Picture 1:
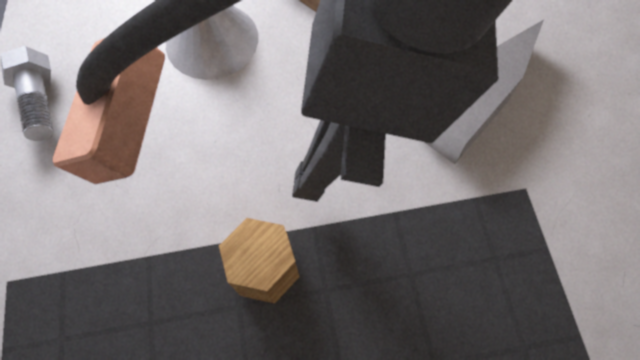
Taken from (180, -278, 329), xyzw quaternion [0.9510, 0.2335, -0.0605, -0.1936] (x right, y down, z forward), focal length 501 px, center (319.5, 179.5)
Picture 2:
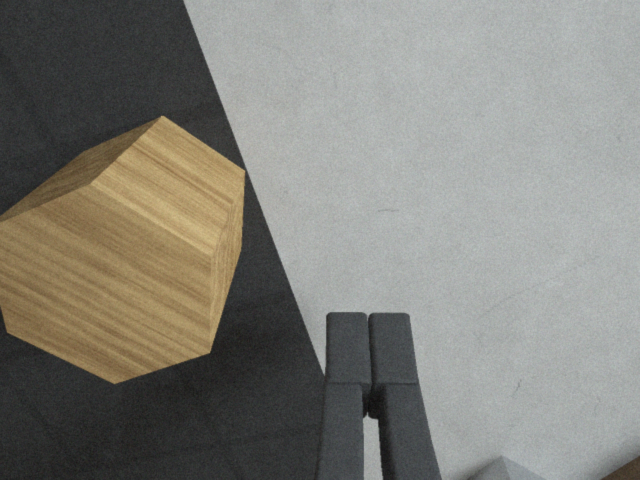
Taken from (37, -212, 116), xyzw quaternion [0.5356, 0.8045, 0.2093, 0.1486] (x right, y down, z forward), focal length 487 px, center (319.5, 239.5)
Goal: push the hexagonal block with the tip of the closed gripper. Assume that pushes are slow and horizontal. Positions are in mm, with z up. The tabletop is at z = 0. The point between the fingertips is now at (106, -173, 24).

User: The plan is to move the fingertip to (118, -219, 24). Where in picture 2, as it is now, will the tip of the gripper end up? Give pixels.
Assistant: (170, 310)

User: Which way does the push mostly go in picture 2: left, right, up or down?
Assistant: left

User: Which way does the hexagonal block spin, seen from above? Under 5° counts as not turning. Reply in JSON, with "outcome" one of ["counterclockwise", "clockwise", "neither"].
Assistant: {"outcome": "clockwise"}

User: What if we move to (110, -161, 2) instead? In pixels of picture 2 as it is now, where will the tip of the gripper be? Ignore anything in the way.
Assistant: (391, 306)

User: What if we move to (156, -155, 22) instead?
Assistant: (350, 465)
